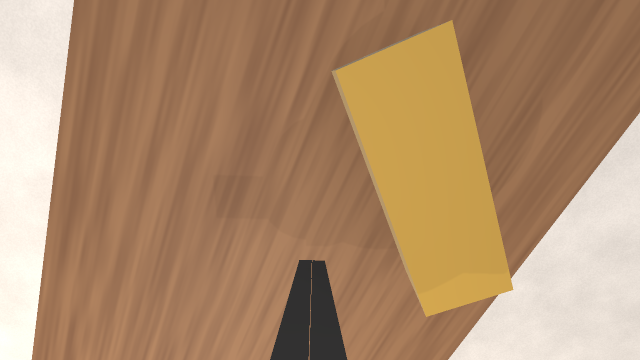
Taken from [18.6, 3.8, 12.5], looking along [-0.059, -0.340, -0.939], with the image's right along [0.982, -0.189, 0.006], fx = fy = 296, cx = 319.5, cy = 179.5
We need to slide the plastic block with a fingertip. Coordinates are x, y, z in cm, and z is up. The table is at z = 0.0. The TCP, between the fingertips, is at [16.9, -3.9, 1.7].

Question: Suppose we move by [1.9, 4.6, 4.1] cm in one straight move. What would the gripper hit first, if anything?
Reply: Nothing

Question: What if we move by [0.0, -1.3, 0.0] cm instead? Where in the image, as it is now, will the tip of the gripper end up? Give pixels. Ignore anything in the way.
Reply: [317, 290]

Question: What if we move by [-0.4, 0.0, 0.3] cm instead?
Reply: [301, 271]
